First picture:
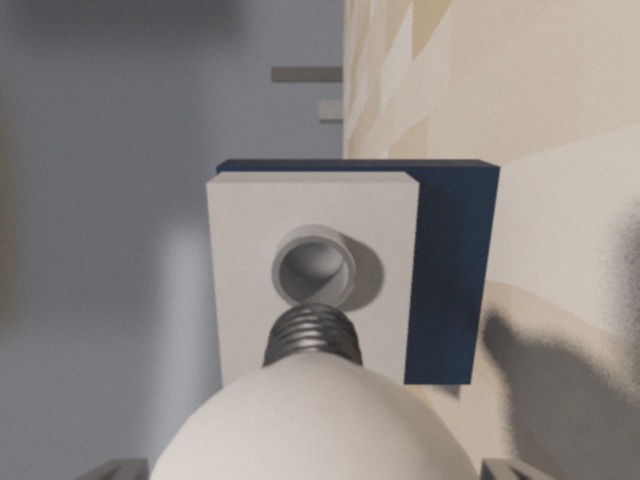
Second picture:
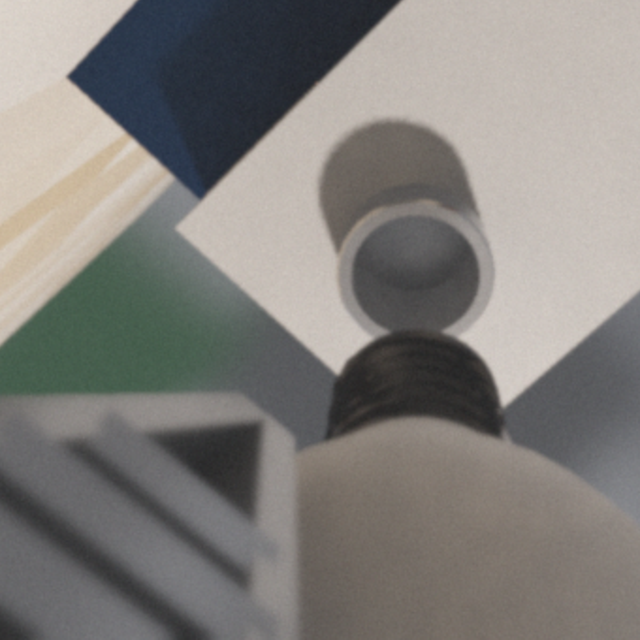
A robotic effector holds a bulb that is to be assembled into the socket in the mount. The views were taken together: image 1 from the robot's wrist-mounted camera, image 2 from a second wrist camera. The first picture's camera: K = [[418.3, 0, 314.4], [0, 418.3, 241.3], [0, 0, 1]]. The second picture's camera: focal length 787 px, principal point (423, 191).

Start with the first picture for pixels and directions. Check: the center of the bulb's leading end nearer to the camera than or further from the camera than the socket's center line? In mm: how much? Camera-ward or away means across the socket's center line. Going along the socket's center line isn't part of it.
0.5 mm nearer

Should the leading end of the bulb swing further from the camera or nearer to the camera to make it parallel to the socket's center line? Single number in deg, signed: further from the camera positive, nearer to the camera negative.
-1

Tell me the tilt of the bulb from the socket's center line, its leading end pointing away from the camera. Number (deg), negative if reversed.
1

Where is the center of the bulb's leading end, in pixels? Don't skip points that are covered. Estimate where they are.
(312, 341)

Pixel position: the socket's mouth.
(313, 274)

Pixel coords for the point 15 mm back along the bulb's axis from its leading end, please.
(313, 393)

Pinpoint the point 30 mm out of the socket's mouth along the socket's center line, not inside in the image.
(312, 335)

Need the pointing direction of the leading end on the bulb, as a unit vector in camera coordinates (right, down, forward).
[-0.01, -0.30, 0.95]

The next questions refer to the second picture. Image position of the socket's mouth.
(415, 277)

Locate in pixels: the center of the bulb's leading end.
(416, 401)

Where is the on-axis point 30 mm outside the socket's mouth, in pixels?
(419, 382)

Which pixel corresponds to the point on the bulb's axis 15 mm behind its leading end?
(416, 497)

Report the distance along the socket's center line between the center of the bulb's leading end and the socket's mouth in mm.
33.2 mm

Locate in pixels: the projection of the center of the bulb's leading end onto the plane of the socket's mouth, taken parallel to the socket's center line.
(413, 279)

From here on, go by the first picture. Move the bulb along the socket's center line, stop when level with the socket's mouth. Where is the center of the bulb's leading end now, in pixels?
(313, 273)
